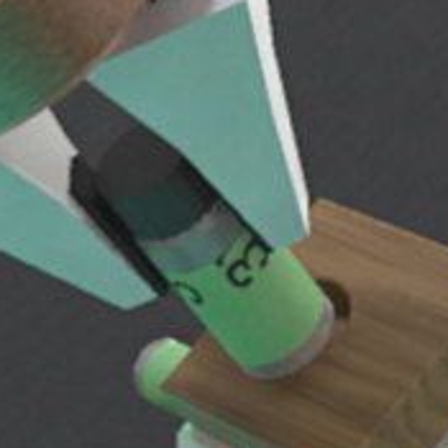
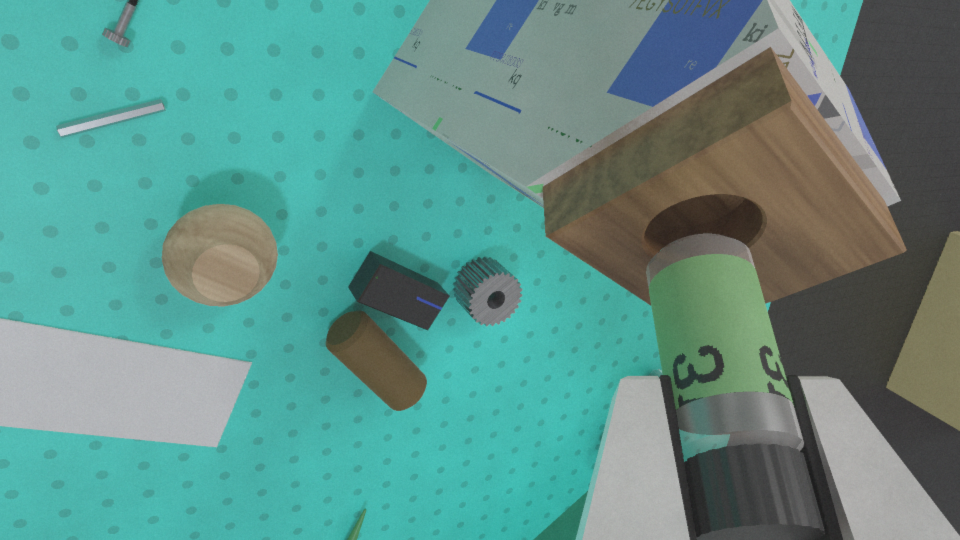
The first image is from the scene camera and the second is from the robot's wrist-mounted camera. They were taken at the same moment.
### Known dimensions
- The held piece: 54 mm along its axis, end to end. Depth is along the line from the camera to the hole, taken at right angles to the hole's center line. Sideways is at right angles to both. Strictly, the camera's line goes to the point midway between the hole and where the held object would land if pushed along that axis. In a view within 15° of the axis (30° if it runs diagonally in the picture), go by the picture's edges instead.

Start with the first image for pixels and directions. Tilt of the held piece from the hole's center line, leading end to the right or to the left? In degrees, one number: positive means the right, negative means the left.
0

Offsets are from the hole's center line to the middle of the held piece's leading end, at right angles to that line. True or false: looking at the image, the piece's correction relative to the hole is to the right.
True

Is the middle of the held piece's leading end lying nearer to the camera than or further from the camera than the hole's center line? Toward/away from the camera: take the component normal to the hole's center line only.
Nearer

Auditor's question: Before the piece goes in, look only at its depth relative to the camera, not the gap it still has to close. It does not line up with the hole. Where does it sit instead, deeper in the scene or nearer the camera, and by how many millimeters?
Nearer the camera, 5.2 mm

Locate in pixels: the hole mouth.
x=296, y=325

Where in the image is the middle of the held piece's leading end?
x=291, y=341

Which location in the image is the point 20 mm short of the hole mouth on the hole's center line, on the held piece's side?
x=244, y=260

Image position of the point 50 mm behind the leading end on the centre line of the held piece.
x=154, y=172

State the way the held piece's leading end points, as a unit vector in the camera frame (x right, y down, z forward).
[0.53, 0.61, 0.58]

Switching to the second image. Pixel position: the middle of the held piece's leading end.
x=695, y=257

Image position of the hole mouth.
x=702, y=233

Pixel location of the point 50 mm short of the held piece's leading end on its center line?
x=751, y=509

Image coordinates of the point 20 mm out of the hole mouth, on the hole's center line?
x=723, y=320

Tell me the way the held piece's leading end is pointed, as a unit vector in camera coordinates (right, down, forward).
[0.01, -0.83, 0.56]

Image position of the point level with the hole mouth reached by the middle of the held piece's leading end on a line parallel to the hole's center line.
x=694, y=250

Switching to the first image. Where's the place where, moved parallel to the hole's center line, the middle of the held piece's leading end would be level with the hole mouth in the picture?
x=296, y=347

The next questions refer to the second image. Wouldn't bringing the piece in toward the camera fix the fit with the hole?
Yes

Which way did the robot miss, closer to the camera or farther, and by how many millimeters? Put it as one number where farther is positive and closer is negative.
+5.4 mm
